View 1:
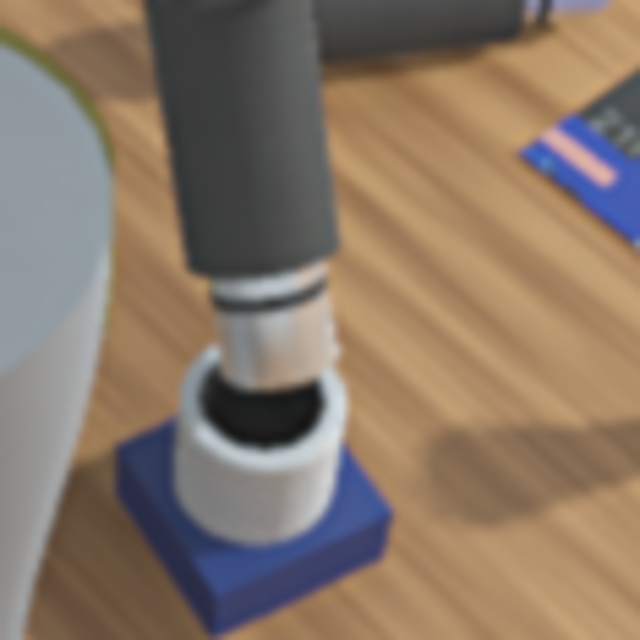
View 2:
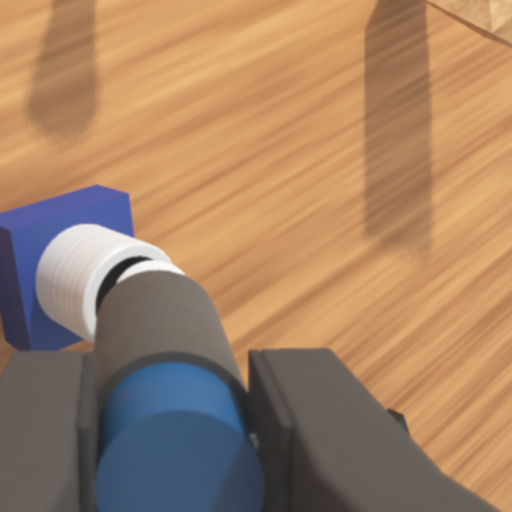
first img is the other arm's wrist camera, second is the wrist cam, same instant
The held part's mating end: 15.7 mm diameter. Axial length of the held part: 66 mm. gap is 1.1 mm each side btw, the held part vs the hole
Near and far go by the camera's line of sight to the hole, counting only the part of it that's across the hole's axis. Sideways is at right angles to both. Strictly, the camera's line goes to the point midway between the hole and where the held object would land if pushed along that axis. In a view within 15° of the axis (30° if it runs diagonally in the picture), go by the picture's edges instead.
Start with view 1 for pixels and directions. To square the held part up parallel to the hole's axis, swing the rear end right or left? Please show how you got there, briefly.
Tip at (278, 366)
30 mm back along its center line: (248, 154)
If it were straight, that would be at (297, 222)
The difference has a component of 58.1 px left
At about 7.87 px/mm, that's 58.1 / 7.87 = 7.4 mm
Its rear end leans asin(7.4 / 30) = 14° that way, so its tip points right
Final answer: Right
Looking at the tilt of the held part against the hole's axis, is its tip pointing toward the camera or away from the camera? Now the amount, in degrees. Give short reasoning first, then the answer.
If it were straight, the held part would be seen about 37° from end-on
It's seen about 69° from end-on
Its rear end leans 69 - 37 = 32° away from the camera, so its tip points toward the camera
Final answer: Toward, 32 degrees
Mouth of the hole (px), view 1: (262, 399)
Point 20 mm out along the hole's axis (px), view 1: (273, 310)
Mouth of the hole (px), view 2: (133, 299)
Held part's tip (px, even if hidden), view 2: (153, 299)
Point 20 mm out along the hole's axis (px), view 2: (197, 330)
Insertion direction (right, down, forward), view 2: [-0.55, -0.15, 0.82]
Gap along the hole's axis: 6.7 mm
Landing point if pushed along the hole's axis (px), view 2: (132, 290)
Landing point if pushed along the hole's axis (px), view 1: (275, 395)
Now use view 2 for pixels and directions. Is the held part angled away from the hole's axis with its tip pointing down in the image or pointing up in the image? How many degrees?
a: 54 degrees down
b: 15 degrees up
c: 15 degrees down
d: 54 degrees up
b
